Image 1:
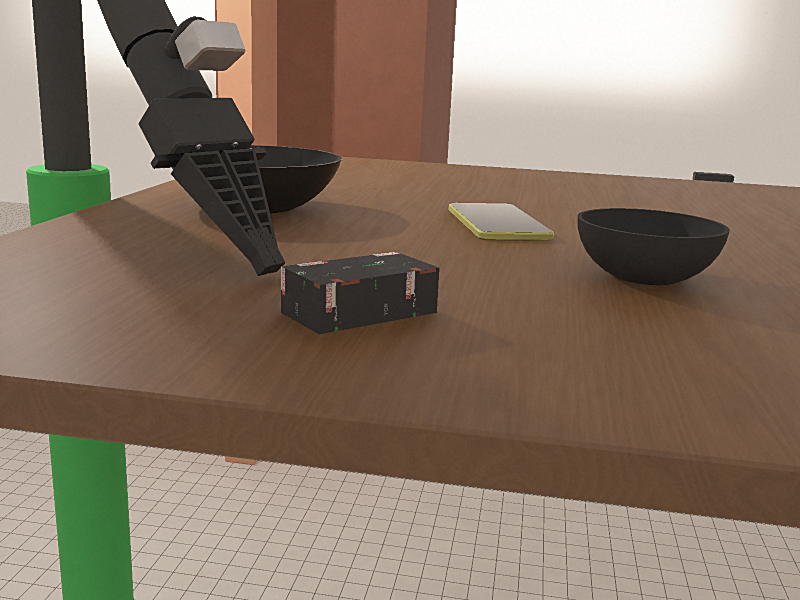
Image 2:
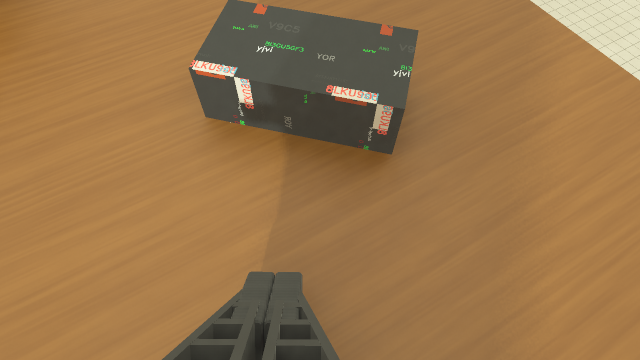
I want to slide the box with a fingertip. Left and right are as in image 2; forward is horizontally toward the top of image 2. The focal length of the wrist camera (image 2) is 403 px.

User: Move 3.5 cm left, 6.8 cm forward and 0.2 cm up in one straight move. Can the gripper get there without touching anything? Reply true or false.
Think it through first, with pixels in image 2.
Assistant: Path of the gripper's tip: [275, 289] to [205, 134]
Height above the table: 0.8 cm to 1.0 cm
Nothing is in the way.
Answer: true
